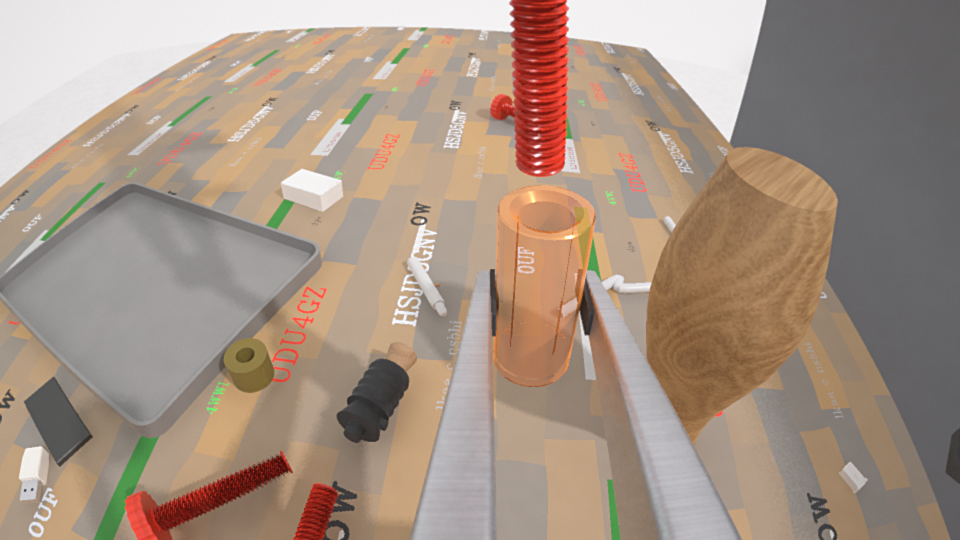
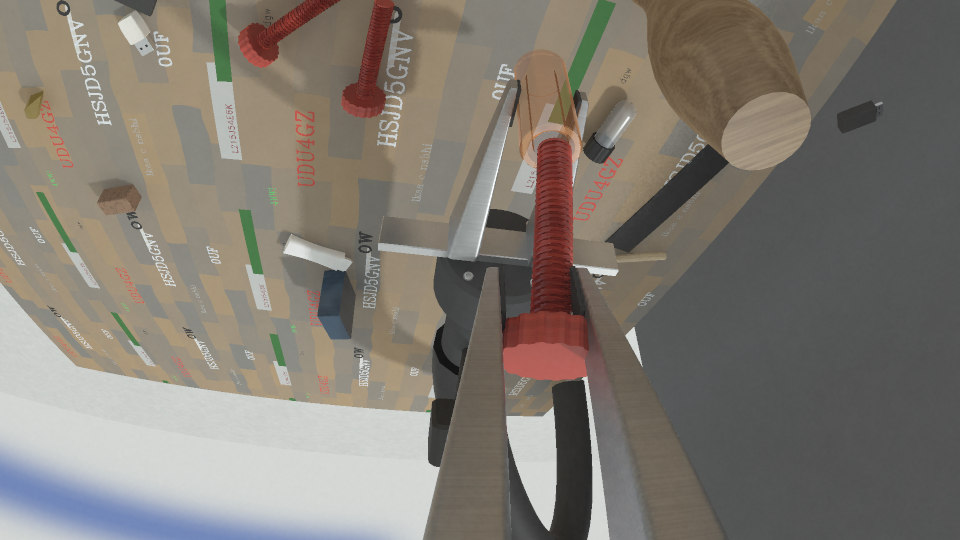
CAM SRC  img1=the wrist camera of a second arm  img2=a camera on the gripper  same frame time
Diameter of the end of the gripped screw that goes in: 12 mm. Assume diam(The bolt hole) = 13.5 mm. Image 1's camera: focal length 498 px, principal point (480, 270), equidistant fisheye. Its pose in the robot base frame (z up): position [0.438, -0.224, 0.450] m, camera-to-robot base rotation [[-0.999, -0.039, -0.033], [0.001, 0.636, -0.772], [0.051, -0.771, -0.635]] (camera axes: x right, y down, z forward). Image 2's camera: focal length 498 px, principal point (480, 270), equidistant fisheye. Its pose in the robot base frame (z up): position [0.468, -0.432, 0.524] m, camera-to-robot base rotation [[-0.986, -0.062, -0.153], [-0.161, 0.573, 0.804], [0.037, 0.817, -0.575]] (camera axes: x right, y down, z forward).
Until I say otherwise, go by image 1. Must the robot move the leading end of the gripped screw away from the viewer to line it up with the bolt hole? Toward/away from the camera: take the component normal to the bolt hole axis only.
no

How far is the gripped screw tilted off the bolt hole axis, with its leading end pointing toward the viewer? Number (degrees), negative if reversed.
-6

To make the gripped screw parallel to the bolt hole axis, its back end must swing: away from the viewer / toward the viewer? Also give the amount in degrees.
6 degrees away

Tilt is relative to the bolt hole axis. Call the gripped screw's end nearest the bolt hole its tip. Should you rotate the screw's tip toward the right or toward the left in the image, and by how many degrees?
Toward the left, 3°

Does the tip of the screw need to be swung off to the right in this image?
No.
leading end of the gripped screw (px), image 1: (540, 164)
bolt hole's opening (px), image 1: (547, 209)
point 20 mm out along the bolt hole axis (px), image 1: (553, 130)
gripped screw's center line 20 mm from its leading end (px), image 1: (540, 86)
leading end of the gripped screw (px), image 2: (554, 149)
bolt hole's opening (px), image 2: (551, 148)
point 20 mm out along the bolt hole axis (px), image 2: (556, 188)
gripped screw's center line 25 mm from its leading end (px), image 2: (554, 206)
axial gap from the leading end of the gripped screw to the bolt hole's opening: 8.2 mm
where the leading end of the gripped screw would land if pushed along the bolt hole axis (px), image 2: (552, 133)
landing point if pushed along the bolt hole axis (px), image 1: (538, 193)

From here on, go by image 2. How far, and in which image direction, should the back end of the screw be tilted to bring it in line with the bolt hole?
6° to the right

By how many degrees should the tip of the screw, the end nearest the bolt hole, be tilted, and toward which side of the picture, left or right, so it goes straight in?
6° to the left

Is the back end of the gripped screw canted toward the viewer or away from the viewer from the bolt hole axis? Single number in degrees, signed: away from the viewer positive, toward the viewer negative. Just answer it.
4

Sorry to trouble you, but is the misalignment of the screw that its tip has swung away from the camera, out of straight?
No

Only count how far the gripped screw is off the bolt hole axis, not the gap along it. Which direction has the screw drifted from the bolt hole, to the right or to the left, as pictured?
It has drifted to the right.
